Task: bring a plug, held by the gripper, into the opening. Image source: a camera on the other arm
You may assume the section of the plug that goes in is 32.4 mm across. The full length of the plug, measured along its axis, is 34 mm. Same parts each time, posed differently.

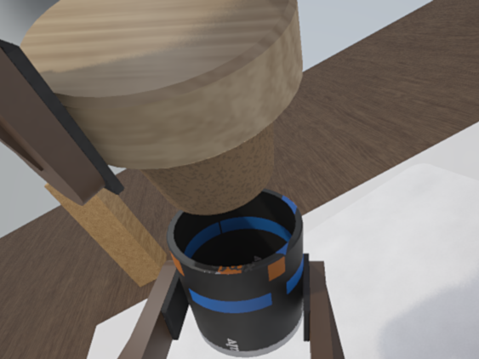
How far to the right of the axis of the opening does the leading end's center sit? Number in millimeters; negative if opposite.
-2.0
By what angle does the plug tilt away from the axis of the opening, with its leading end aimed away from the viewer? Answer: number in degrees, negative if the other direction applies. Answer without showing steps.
13
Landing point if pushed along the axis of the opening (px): [227, 221]
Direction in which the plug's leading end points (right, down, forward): [0.12, 0.52, 0.84]

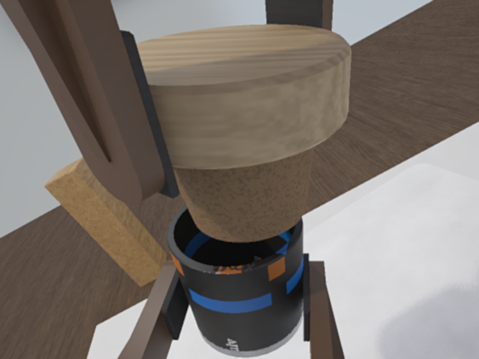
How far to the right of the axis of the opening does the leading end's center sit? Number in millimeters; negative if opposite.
4.4
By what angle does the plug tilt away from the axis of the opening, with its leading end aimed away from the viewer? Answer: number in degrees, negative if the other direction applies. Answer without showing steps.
-3
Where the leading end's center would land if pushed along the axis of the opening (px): [253, 231]
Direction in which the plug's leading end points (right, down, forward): [0.06, 0.74, 0.67]
